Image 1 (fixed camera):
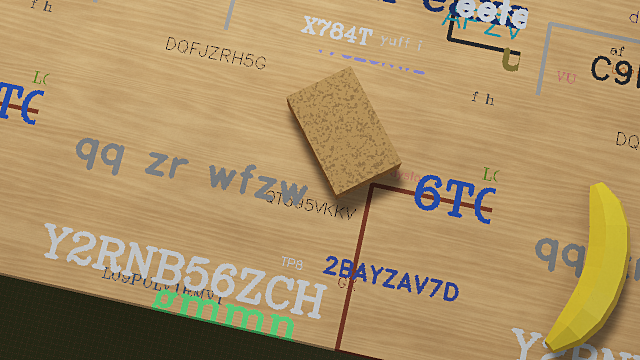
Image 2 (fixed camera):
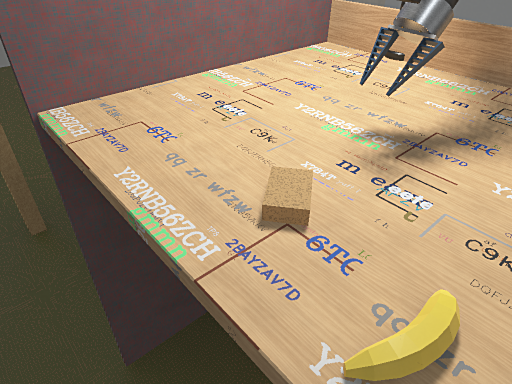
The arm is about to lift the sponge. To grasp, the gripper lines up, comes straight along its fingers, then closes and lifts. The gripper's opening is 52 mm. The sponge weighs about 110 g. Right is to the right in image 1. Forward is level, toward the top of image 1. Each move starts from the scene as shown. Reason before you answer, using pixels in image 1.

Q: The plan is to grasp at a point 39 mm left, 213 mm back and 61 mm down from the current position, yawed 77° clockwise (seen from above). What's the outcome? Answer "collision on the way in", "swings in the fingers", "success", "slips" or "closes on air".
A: Open fingertips: [302, 132] and [312, 71]
Their height above the table: 27 mm
Way in: clear.
Between the pads: nothing. They close 1 mm short of it.
Answer: closes on air

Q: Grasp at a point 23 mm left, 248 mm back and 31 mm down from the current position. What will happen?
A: Open fingertips: [295, 123] and [359, 147]
Their height above the table: 57 mm
Way in: clear.
Between the pads: nothing. They close 40 mm short of it.
Answer: The fingers miss it, and close on air.
